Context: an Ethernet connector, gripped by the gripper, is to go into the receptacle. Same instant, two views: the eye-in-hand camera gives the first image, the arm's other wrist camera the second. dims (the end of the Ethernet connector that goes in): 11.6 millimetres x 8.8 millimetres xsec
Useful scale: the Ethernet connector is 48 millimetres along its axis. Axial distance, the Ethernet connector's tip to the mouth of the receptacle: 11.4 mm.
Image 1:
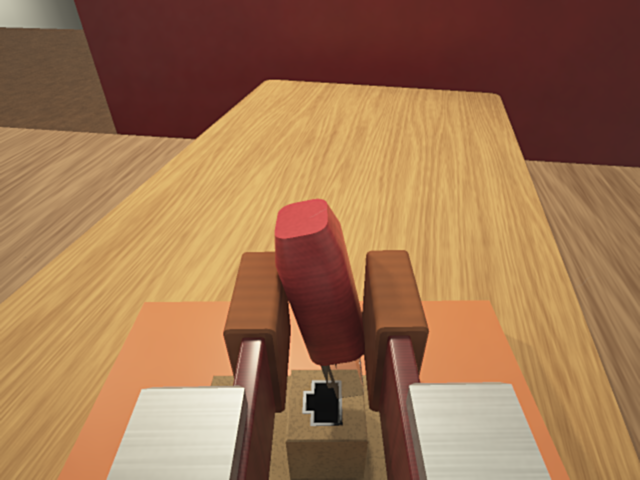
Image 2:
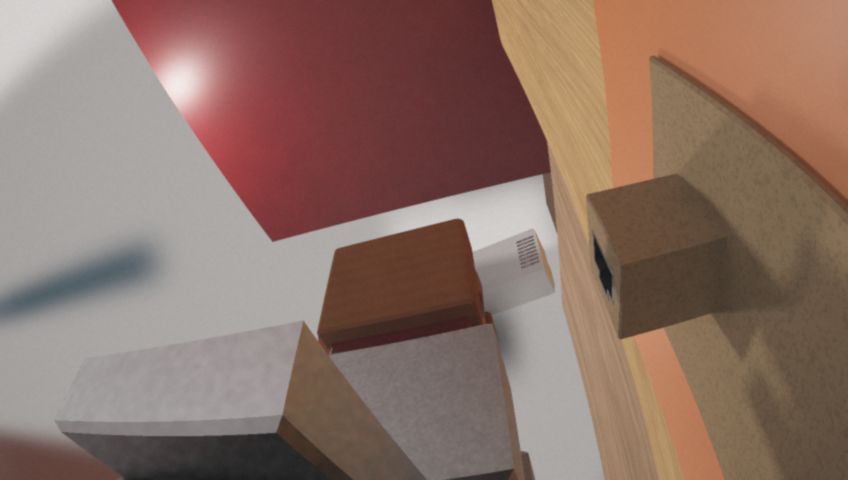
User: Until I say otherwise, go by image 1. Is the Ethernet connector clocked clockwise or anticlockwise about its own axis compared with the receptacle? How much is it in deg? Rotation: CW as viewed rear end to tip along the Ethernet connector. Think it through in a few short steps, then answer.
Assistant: Across its tip, its midline runs from [332, 379] to [366, 374]
Matched to the receptacle, that would run from [332, 379] to [366, 374]
So it's rolled about 0°
Final answer: 0°
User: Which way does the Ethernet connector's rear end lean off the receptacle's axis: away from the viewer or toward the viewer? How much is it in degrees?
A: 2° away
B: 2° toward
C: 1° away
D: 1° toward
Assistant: A
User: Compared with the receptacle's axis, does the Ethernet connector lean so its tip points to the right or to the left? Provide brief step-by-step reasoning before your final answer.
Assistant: Tip at [349, 377]
30 mm back along its center line: [323, 289]
If it were straight, that would be at [354, 290]
The difference has a component of 31.3 px to the left
At about 4.78 px/mm, that's 31.3 / 4.78 = 6.5 mm
Its rear end leans asin(6.5 / 30) = 13° that way, so its tip points to the right
Final answer: Right
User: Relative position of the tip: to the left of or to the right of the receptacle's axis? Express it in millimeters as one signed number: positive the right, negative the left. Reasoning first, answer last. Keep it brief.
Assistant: Tip at [349, 377], receptacle at [326, 402]
Gap along the axis ≈ 11.4 mm
Pushed straight in, it lands at [348, 402]
Its miss has a component of 21.7 px to the right
Scale that way ≈ 3.72 px/mm
Offset = 21.7 / 3.72 = 5.8 mm
Final answer: 5.8
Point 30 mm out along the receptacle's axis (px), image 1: [326, 326]
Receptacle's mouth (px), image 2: [603, 267]
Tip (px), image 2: [544, 259]
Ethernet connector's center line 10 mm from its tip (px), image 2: [495, 277]
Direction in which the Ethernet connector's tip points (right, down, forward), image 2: [0.87, -0.36, -0.33]
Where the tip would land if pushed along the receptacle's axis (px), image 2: [602, 245]
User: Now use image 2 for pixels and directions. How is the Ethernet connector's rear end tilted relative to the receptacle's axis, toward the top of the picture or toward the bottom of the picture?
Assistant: Down
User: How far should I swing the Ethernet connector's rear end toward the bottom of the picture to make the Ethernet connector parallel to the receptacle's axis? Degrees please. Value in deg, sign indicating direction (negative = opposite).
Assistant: -7
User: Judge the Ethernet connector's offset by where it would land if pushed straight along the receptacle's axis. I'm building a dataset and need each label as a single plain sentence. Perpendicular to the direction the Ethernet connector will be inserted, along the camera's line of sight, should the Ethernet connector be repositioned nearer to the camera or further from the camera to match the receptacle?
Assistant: It should be repositioned further from the camera.
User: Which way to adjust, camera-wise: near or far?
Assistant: Far.
